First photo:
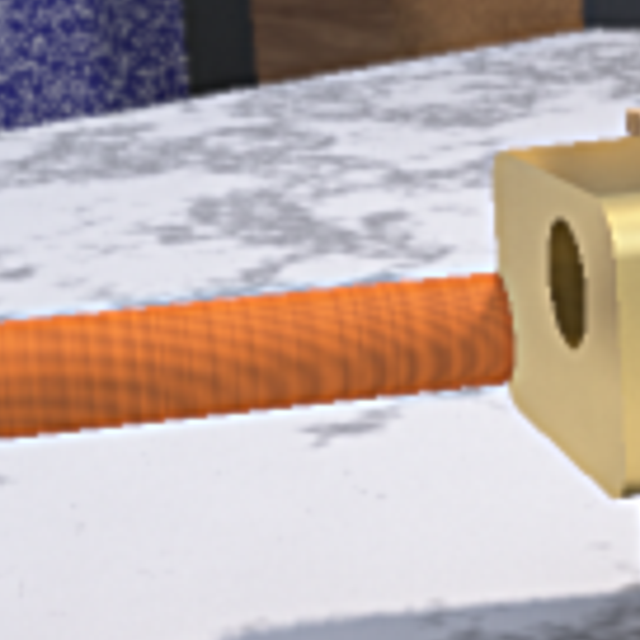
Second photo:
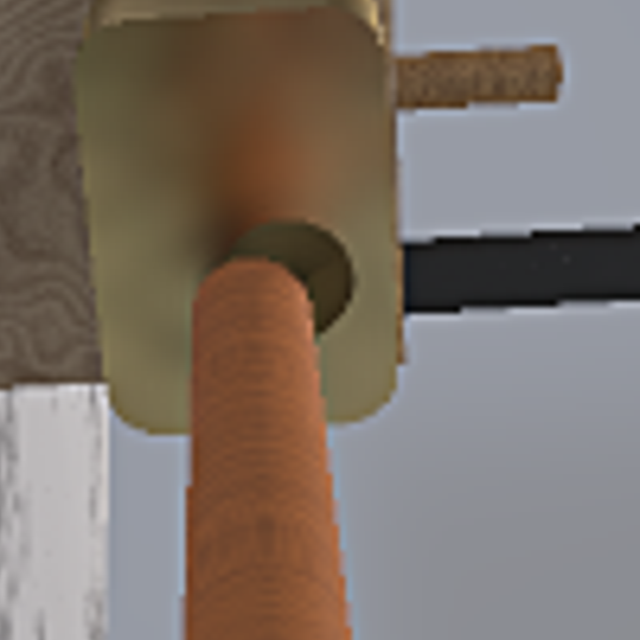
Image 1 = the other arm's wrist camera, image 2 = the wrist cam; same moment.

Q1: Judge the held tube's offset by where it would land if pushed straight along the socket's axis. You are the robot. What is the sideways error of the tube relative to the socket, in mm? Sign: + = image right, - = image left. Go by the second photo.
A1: -5.2 mm
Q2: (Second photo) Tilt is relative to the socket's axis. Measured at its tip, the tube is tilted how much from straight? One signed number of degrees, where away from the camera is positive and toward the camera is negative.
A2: +2°
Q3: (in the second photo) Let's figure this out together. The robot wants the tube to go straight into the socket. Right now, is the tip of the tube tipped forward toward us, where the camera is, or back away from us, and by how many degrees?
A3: Back away from us, 2 degrees.
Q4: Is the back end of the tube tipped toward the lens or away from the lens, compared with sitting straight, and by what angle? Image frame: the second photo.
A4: Toward the lens, 2°
